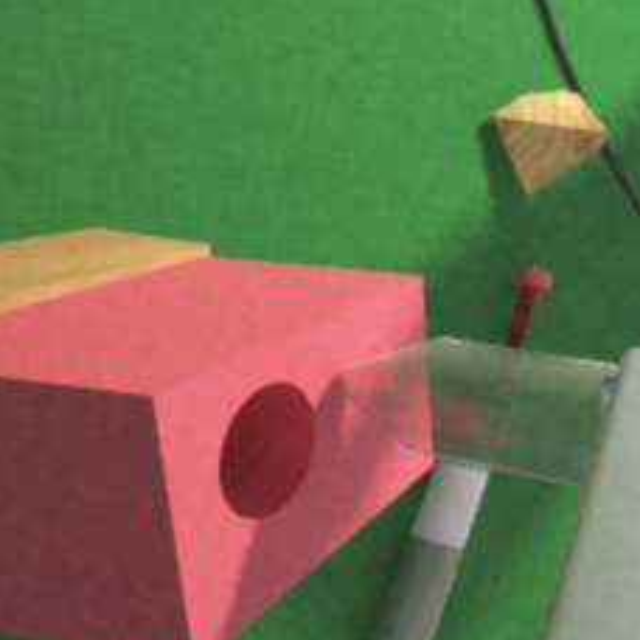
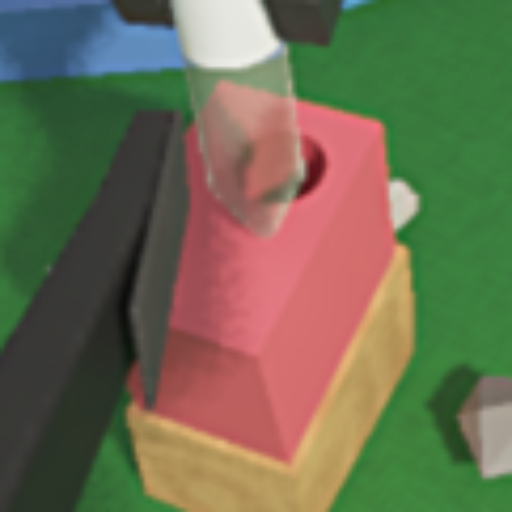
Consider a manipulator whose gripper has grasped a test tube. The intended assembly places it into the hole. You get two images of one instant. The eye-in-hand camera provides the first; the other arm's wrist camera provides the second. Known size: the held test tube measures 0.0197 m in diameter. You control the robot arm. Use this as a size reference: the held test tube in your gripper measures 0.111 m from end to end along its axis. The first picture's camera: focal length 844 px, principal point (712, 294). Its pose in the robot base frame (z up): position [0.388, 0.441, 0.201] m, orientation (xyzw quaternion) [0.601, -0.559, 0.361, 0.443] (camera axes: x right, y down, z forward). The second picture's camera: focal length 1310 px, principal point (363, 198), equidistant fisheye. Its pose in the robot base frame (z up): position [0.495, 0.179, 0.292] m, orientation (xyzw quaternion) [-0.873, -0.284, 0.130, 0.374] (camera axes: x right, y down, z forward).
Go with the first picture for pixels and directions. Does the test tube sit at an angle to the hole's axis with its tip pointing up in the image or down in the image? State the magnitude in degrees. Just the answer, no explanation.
3° up
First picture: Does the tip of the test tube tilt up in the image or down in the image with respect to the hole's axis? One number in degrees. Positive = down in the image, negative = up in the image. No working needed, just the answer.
-3
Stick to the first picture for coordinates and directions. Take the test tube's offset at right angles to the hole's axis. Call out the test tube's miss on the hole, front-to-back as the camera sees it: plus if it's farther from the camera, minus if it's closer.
+13.7 mm
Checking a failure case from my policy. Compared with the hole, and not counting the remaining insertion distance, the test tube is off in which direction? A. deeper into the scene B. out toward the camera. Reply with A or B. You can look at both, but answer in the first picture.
A
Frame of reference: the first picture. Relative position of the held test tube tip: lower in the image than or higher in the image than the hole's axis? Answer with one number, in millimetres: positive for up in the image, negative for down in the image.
12.8
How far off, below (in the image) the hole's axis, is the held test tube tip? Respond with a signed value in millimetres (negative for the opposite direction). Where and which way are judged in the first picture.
-12.8
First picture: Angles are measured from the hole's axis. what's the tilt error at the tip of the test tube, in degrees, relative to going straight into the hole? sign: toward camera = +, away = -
-4°
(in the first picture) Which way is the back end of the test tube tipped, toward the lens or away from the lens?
Toward the lens
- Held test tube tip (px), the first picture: (346, 379)
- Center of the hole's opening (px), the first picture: (270, 450)
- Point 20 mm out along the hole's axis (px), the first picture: (387, 465)
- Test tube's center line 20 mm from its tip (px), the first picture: (446, 397)
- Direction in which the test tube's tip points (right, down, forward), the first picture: [-0.95, -0.12, 0.27]
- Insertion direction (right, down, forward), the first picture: [-0.98, -0.09, 0.19]
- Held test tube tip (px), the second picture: (265, 230)
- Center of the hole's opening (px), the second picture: (280, 166)
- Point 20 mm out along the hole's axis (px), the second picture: (267, 108)
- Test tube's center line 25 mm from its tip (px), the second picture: (251, 149)
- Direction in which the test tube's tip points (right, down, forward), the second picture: [0.06, 0.68, 0.73]
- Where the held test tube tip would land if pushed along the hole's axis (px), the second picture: (266, 234)
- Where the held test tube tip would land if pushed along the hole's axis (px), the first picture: (339, 379)
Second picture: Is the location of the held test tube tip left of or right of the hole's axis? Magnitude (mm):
6.4 mm left
